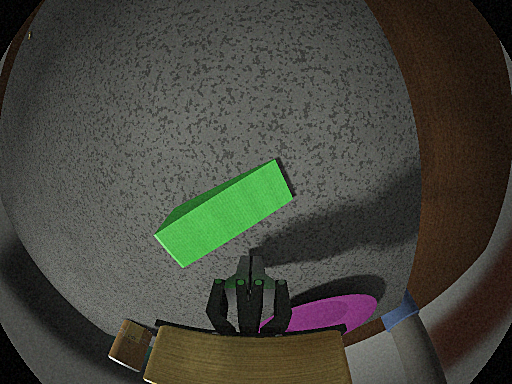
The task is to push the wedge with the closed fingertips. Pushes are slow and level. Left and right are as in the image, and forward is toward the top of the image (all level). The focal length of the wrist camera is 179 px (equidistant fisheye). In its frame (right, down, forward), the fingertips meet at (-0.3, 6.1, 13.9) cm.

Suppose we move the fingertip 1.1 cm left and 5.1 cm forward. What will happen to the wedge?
It slides, and turns counterclockwise by about 30° (seen from above).
